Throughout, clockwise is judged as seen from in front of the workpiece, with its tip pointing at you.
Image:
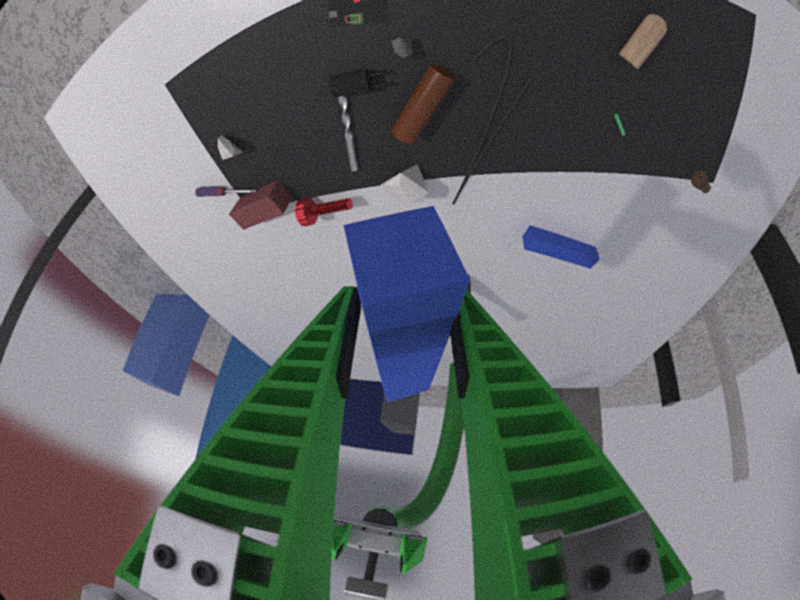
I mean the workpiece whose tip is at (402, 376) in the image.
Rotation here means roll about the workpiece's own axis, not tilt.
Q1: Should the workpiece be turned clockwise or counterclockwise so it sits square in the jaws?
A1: counterclockwise
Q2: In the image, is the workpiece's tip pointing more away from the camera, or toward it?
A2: away
